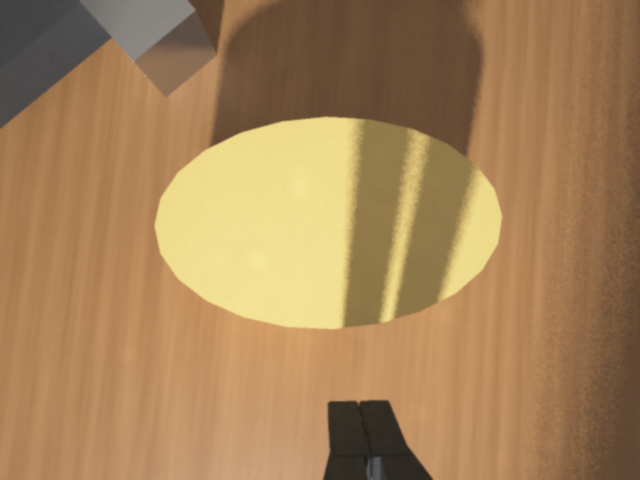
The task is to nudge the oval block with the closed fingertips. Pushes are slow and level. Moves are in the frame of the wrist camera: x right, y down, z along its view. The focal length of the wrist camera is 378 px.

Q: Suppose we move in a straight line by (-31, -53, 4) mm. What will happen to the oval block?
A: It slides, and turns clockwise by about 20° (seen from above).
